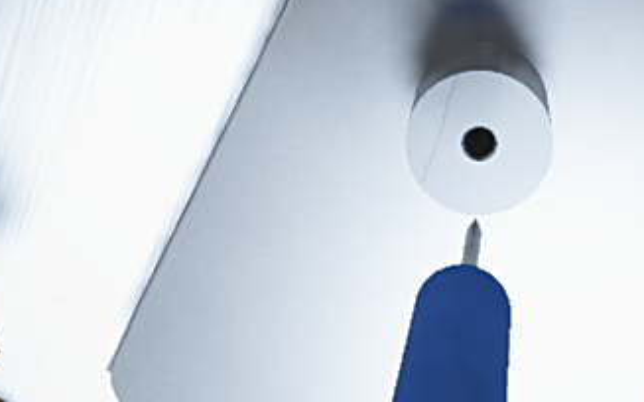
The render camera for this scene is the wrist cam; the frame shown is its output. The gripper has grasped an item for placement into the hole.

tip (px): (476, 218)
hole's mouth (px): (479, 143)
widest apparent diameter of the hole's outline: 31 px
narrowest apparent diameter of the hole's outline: 30 px
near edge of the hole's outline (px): (480, 128)
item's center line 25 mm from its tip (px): (451, 388)
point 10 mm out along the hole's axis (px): (477, 186)
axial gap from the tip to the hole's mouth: 8 mm
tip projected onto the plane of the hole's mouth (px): (478, 183)
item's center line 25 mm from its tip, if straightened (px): (466, 387)

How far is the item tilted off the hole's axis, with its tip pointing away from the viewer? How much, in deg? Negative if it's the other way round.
0

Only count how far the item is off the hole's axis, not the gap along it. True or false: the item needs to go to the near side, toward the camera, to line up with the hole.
True

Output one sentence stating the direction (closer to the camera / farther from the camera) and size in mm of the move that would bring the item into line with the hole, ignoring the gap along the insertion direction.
Move it 5 mm closer to the camera.

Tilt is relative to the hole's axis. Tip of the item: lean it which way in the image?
Left

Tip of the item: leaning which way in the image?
Right
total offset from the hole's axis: 5 mm
